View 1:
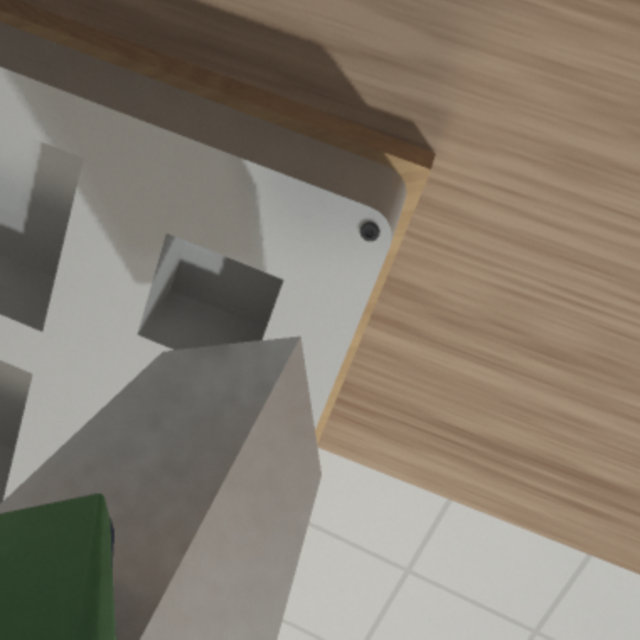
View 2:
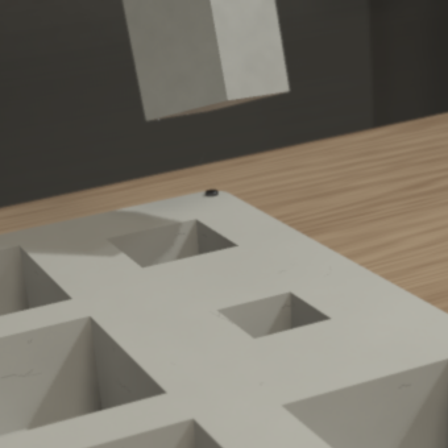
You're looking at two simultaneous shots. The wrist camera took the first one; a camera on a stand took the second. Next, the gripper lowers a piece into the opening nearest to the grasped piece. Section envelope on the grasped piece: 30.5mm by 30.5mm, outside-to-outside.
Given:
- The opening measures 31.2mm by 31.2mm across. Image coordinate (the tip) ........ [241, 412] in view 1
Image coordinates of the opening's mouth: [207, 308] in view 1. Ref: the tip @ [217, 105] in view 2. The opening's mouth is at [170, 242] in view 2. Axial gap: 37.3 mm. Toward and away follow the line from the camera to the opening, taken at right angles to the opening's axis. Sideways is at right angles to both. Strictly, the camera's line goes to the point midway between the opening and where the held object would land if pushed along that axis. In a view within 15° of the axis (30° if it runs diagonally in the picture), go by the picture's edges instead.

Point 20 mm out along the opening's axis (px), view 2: [165, 177]
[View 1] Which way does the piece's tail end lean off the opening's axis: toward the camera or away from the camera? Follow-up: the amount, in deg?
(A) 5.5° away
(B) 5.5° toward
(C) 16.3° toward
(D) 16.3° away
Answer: C
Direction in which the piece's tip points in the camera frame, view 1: [0.21, -0.12, 0.97]
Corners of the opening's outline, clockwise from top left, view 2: [105, 238], [196, 218], [239, 245], [142, 268]
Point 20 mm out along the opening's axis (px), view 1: [183, 346]
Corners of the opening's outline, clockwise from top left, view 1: [166, 233], [284, 279], [247, 380], [137, 334]
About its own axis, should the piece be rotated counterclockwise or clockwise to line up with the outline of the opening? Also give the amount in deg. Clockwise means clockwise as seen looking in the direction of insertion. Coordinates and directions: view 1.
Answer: Clockwise, 29.1°
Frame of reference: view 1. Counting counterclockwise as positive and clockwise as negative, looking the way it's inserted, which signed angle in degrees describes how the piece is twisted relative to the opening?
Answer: 29.1°
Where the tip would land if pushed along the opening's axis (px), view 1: [280, 332]
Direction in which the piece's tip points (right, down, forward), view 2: [0.20, 0.94, 0.26]
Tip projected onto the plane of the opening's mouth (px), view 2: [224, 228]
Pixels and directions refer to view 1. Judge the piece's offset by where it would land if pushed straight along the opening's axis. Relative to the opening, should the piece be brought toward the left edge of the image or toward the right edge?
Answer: It should be brought toward the left edge.
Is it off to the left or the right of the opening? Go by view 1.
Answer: right
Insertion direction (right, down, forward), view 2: [0.09, 0.85, 0.51]
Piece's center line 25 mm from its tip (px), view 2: [201, 16]
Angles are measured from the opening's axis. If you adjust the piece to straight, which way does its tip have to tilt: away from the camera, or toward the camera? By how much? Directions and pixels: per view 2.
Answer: Away from the camera, 15.2 degrees
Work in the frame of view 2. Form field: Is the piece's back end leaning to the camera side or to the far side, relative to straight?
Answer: The back end leans 15.2° to the far side.
